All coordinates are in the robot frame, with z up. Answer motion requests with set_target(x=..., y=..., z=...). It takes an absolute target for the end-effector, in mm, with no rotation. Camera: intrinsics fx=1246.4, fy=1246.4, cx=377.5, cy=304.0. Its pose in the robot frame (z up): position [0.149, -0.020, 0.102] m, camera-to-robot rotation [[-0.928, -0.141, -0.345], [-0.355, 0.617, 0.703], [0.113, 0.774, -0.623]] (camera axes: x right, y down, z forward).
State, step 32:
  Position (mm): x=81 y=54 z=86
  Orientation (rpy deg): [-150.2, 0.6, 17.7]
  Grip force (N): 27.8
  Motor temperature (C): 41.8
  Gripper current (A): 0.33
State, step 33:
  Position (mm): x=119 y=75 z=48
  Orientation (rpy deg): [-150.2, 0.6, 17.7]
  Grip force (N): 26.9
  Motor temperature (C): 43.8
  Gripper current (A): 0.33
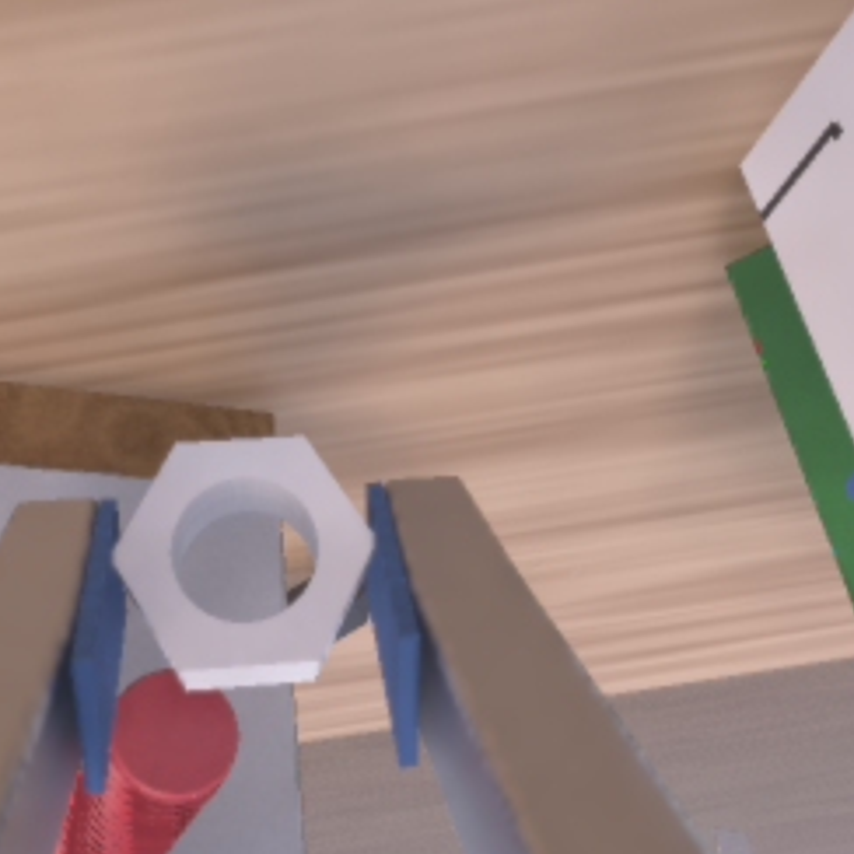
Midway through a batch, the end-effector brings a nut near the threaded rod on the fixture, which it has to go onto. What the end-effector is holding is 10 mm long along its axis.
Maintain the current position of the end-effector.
set_target(x=119, y=75, z=48)
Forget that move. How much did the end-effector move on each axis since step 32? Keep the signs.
x=38 y=21 z=-38
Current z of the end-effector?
48
